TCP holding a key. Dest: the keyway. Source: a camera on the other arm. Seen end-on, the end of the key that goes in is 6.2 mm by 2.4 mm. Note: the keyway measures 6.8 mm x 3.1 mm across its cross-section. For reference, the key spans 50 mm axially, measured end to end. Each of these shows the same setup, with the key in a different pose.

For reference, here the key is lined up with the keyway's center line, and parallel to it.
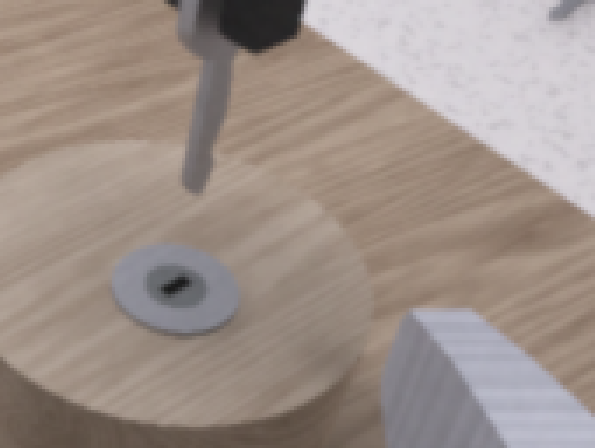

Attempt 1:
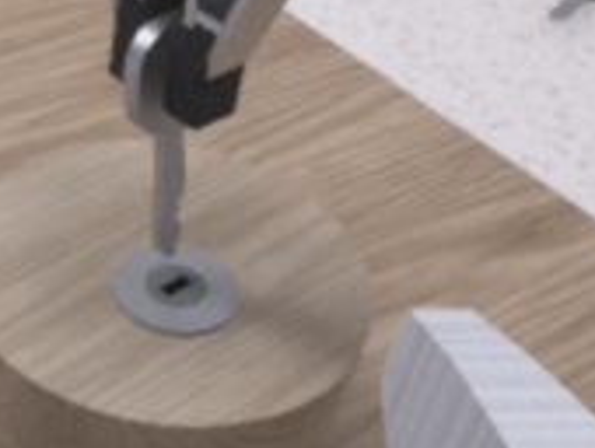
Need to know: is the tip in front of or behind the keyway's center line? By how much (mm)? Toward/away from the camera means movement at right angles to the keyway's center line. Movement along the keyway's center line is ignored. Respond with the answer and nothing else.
5 mm behind
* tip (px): (166, 253)
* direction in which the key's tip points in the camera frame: [0.04, 0.80, 0.60]

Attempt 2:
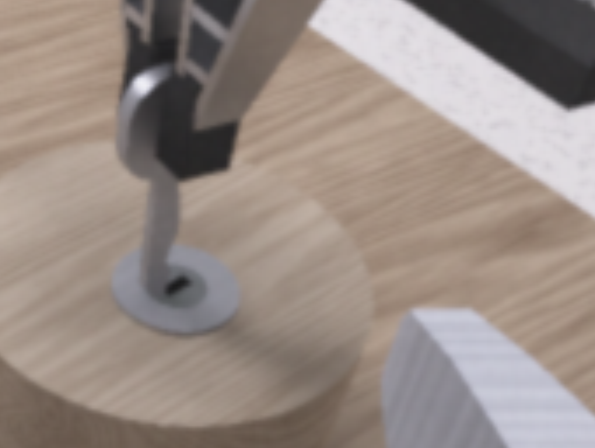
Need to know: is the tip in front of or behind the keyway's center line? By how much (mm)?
4 mm in front
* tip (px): (154, 294)
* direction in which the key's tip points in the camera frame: [-0.01, 0.76, 0.65]

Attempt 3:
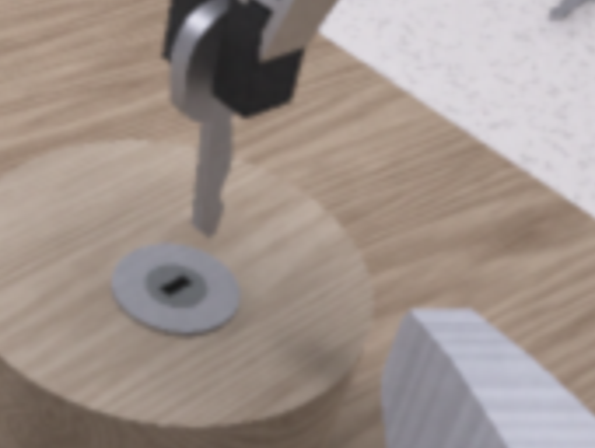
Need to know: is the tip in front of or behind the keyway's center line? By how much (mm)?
2 mm in front
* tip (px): (207, 232)
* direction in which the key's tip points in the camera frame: [0.04, 0.69, 0.73]

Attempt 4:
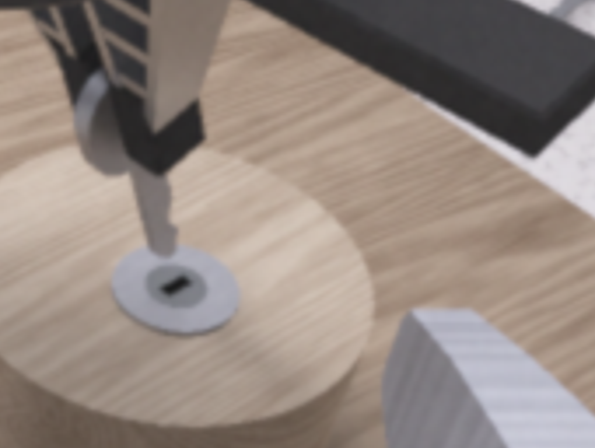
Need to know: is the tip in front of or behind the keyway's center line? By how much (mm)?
4 mm in front
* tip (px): (167, 251)
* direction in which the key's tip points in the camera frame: [0.23, 0.56, 0.80]

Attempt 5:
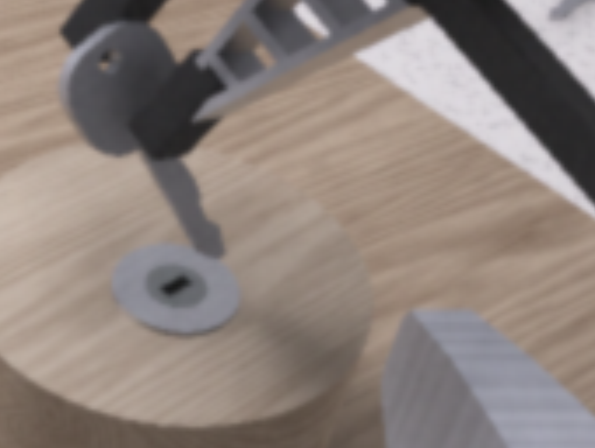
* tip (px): (218, 254)
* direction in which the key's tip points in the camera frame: [0.50, 0.71, 0.49]

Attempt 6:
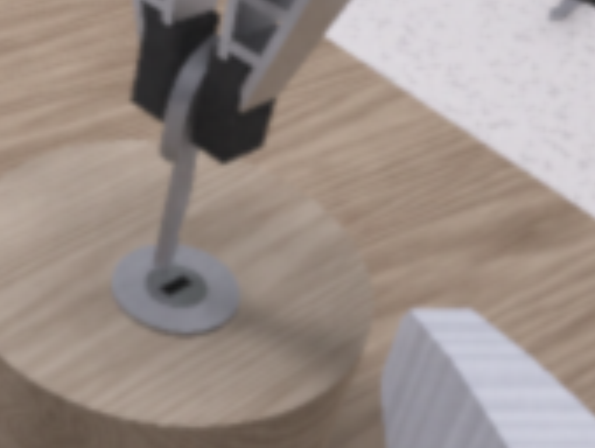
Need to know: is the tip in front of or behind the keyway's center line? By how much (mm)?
2 mm behind
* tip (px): (163, 267)
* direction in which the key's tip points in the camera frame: [-0.07, 0.72, 0.69]
